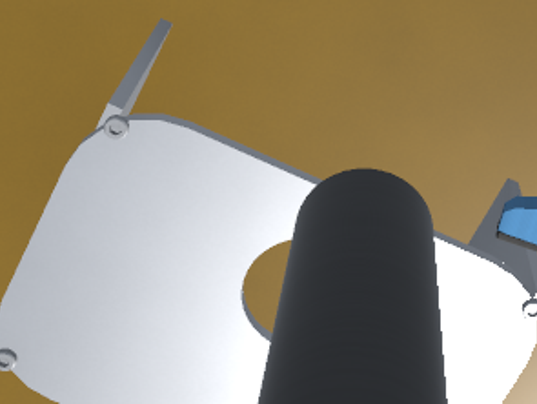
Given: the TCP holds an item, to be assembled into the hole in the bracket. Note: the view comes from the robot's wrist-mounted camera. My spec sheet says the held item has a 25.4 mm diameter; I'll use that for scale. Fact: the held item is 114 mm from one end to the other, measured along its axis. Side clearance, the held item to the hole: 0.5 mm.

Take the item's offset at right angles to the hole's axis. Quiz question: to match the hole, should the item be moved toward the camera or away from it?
Away from it

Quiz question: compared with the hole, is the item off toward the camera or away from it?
Toward it

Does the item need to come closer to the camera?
No.

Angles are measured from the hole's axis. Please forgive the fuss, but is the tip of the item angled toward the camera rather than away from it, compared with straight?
No

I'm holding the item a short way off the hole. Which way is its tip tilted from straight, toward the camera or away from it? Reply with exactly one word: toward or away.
away

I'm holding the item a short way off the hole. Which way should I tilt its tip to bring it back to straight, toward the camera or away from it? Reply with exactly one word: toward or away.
toward

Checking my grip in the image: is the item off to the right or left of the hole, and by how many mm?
Right, 10 mm
